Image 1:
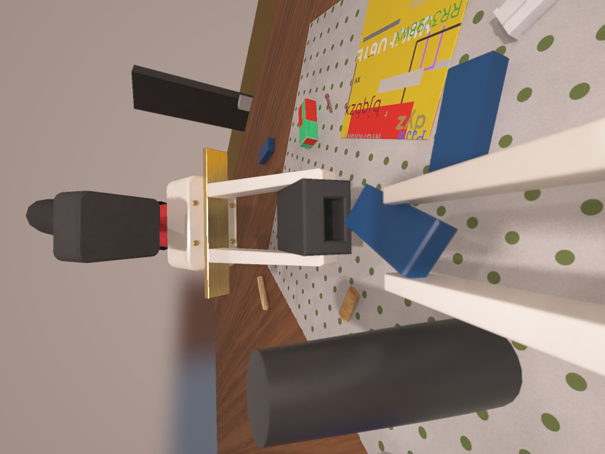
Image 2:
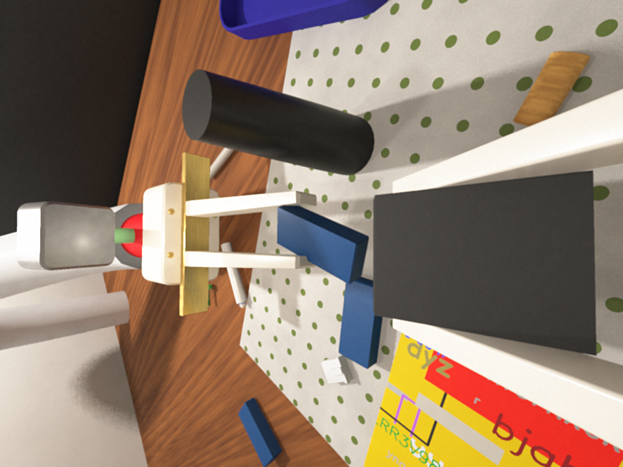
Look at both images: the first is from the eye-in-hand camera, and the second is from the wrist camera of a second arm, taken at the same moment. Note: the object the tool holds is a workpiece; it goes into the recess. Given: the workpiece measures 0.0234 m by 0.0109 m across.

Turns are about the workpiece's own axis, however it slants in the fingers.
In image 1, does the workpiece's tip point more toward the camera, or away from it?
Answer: Away
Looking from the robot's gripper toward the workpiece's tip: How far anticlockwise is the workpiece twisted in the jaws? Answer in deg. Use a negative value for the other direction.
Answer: -22
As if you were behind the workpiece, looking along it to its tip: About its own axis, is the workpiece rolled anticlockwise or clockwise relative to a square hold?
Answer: Clockwise
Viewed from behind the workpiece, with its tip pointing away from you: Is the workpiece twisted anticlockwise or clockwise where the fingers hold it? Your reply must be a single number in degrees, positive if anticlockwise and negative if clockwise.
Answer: -22
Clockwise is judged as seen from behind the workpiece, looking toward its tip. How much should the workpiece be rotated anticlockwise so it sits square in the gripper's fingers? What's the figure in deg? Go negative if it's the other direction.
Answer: 22
